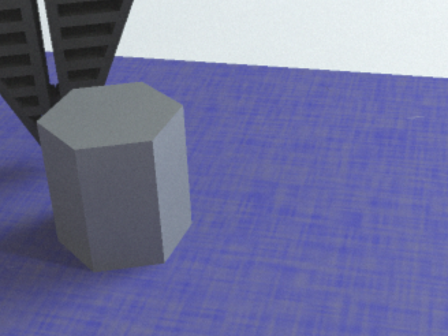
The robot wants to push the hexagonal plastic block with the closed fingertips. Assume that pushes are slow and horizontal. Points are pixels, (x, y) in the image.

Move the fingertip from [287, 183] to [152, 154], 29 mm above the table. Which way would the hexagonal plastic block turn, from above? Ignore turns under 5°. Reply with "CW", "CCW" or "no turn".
no turn
